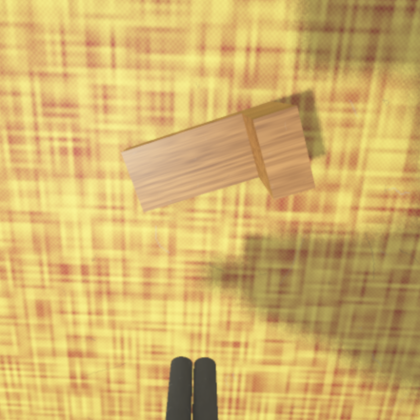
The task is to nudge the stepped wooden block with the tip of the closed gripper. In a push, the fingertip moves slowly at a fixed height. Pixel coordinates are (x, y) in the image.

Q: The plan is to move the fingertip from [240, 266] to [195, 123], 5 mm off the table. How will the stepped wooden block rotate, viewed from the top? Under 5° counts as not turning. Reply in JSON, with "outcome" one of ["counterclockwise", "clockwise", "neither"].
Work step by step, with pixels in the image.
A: In the image, it goes mostly up.
The center of mass is at [230, 153]. Projected to the push's height, it's at [228, 149].
The push's line passes left of the center of mass.
Pushing up, left of the center of mass, turns it clockwise.
Answer: {"outcome": "clockwise"}
